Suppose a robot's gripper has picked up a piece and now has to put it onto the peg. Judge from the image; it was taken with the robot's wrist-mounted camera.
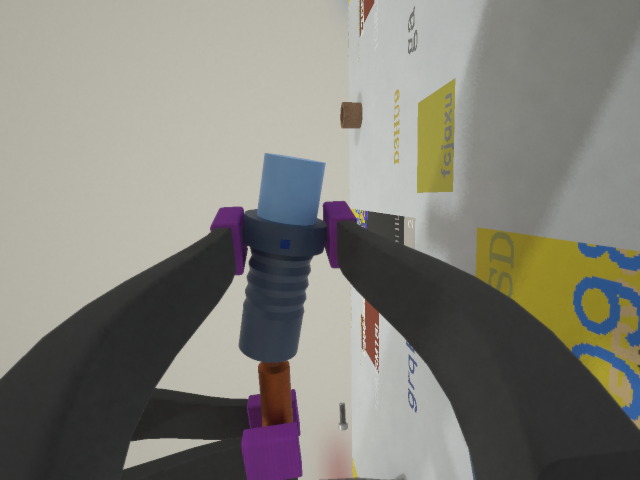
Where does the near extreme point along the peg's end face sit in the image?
(273, 367)

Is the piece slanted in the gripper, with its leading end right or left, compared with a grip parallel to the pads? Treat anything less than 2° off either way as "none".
left

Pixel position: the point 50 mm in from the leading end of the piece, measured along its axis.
(285, 229)

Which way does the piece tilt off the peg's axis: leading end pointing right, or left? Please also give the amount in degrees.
left, 11°

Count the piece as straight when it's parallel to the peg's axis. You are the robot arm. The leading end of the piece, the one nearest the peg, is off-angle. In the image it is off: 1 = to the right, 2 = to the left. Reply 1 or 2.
2

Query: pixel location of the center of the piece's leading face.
(268, 346)

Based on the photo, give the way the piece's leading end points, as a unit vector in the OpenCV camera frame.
[-0.16, 0.96, 0.22]

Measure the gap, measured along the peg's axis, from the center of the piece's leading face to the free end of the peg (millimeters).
7.3 mm

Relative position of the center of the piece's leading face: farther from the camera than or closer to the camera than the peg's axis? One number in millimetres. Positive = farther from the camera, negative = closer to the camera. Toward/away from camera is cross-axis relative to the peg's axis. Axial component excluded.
-1.0

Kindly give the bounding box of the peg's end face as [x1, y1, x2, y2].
[262, 355, 284, 367]

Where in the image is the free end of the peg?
(273, 361)

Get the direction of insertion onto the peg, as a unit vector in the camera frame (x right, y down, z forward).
[0.04, 0.97, 0.23]

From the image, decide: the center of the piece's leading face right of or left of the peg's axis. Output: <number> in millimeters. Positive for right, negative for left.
-1.7

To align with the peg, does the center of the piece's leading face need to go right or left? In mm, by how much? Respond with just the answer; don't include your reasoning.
right, 1.7 mm

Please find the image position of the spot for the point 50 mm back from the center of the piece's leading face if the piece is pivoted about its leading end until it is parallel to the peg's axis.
(259, 228)

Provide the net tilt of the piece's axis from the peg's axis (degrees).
11°
